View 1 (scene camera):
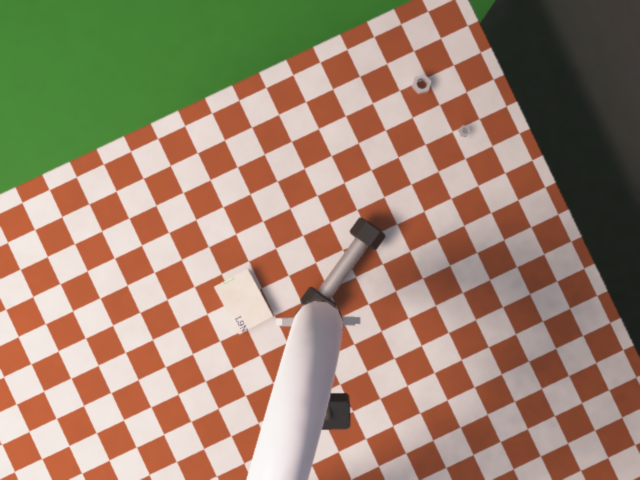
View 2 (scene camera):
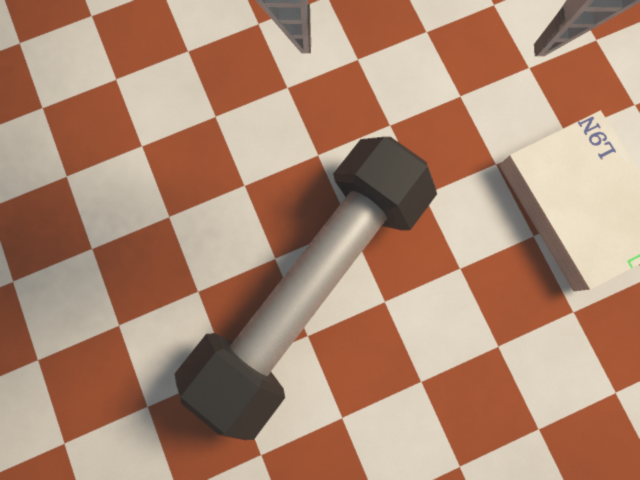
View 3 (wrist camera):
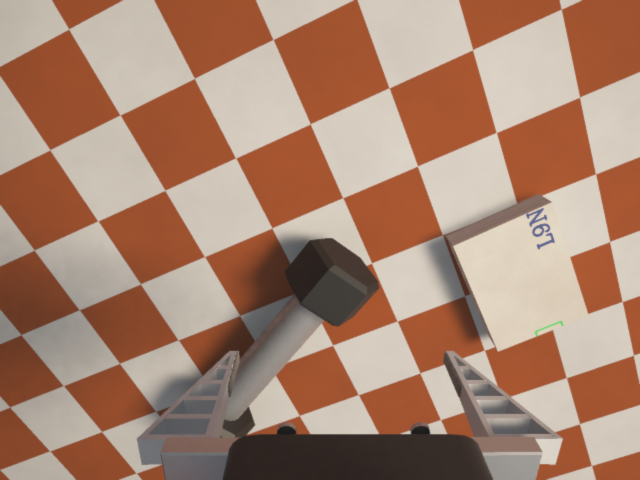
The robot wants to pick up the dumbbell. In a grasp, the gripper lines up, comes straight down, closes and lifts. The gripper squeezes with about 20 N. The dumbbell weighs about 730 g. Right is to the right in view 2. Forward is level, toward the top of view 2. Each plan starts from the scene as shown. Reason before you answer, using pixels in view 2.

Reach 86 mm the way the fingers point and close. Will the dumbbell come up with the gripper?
Open fingertips: [314, 143] and [458, 146]
Their height above the table: 32 mm
Way in: clear.
The fingers overlap it by 13 mm from their tips.
They meet a corner or a slope.
That's too steep for friction to hold.
Answer: No.

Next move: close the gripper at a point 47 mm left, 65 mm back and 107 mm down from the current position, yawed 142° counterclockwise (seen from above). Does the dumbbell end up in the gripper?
Open fingertips: [245, 229] and [352, 317]
Their height above the table: 10 mm
Way in: clear.
The fingers overlap it by 24 mm from their tips.
Width at the pads: 24 mm
Once gripped, the pads press on it head-on.
Weight: about 730 g
Center of mass: [310, 280], 1 mm horizontally from the middle of where it's gripped
The pads can hold that.
Answer: Yes

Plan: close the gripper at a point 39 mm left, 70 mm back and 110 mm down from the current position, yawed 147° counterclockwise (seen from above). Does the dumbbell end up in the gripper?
Open fingertips: [256, 246] and [369, 323]
Their height above the table: 7 mm
Way in: clear.
The fingers overlap it by 27 mm from their tips.
Width at the pads: 23 mm
Once gripped, the pads press on it head-on.
Weight: about 730 g
Center of mass: [310, 280], 1 mm horizontally from the middle of where it's gripped
The pads can hold that.
Answer: Yes.
